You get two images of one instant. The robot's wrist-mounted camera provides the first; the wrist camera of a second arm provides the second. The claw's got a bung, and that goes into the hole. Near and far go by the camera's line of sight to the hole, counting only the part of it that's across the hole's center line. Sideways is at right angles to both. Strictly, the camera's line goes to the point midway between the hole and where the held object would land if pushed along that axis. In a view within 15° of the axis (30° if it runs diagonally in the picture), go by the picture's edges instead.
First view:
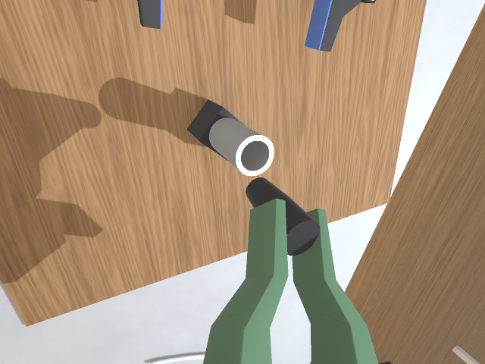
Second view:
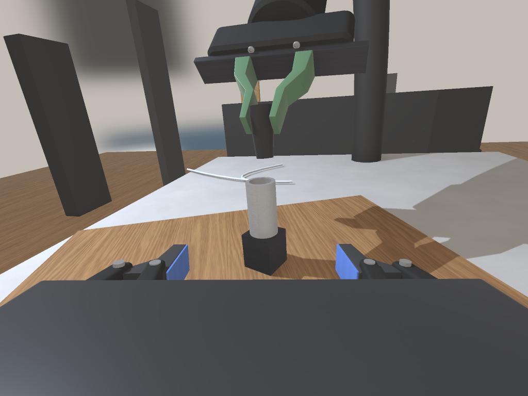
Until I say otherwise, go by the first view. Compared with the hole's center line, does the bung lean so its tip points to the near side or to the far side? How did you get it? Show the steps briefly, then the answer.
If it were straight, the bung would be seen about 37° from end-on
It's seen about 43° from end-on
Its rear end leans 43 - 37 = 6° to the far side, so its tip points to the near side
Final answer: Near side

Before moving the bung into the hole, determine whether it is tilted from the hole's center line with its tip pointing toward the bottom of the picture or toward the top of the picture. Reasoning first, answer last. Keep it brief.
Tip at (257, 189)
30 mm back along its center line: (294, 230)
If it were straight, that would be at (295, 222)
The difference has a component of 6.9 px toward the bottom of the picture
At about 2.75 px/mm, that's 6.9 / 2.75 = 2.5 mm
Its rear end leans asin(2.5 / 30) = 5° that way, so its tip points toward the top of the picture
Final answer: Up
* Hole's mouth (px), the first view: (255, 156)
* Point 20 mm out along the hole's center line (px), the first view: (276, 171)
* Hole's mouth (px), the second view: (260, 181)
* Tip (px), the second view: (265, 157)
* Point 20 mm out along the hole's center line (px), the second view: (258, 151)
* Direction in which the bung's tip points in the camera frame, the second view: [0.09, 0.97, 0.22]
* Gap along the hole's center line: 13.3 mm
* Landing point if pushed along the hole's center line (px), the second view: (266, 176)
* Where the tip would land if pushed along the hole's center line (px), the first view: (245, 177)

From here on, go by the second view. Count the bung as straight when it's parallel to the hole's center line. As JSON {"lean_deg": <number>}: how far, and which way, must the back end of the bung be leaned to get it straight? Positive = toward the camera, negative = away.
{"lean_deg": 7}

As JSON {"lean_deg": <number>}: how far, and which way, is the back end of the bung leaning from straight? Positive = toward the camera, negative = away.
{"lean_deg": -7}
